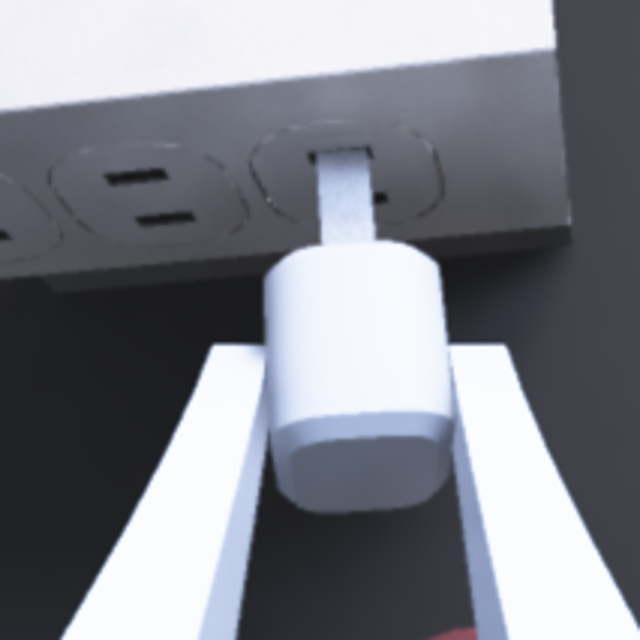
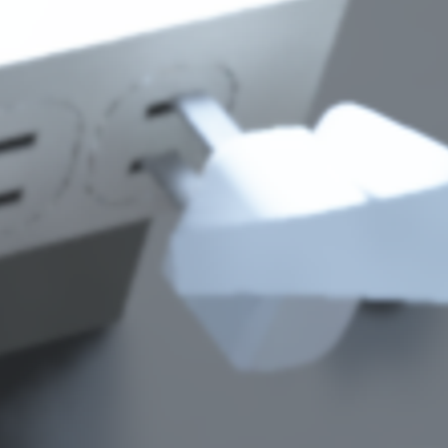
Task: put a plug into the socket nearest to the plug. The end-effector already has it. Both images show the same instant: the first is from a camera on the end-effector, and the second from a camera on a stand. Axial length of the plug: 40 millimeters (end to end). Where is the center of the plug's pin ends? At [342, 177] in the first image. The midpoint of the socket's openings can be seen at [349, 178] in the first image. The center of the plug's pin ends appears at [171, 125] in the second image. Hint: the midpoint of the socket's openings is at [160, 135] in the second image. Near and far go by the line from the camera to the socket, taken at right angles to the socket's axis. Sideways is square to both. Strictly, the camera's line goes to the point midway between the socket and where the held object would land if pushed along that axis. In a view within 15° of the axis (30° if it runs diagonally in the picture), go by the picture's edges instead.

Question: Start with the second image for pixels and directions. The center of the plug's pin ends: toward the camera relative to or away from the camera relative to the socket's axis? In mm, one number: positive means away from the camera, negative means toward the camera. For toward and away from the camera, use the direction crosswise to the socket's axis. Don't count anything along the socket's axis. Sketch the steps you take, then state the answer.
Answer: The second image: leading end at [171, 125], socket at [160, 135]
The first image: leading end at [342, 177], socket at [349, 178]
Let g be the gap along the axis, d the offset away from the second image's camera, and s the offset to the right in the second image
s ≈ 2.2 mm
In the second image it looks -0.3 mm out along the axis: 0.84 g + 0.55 d = -0.3
In the first image it looks -0.9 mm across the axis (right is positive): 0.69 d + 0.72 s = -0.9
Solving: g = 2.0 mm, d = -3.6 mm
=> -3.6
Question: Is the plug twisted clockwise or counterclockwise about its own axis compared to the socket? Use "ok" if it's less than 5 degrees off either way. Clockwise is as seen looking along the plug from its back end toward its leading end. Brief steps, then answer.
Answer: Across its leading end, its midline runs from [156, 159] to [186, 90]
Matched to the socket, that would run from [162, 157] to [179, 92]
So it's rolled about 10° clockwise
=> clockwise
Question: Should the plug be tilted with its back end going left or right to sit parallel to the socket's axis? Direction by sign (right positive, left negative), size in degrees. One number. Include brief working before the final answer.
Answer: Leading end at [171, 125]
30 mm back along its center line: [279, 258]
If it were straight, that would be at [267, 265]
The difference has a component of 13.9 px right
At about 6.8 px/mm, that's 13.9 / 6.8 = 2.0 mm
Its back end leans asin(2.0 / 30) = 4° that way, so its leading end points left
=> -4
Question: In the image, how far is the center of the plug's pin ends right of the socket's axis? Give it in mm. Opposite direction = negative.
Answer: 2.2
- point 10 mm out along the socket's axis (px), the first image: [350, 246]
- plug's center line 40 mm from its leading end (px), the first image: [364, 474]
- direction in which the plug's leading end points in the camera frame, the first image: [-0.07, -0.87, 0.49]
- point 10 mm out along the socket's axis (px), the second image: [191, 180]
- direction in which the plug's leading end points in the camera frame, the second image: [-0.44, -0.64, 0.63]
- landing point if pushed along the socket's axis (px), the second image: [164, 116]
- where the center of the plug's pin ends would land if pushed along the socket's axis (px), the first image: [342, 163]
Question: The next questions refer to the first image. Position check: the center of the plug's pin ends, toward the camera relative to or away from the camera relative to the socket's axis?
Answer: toward
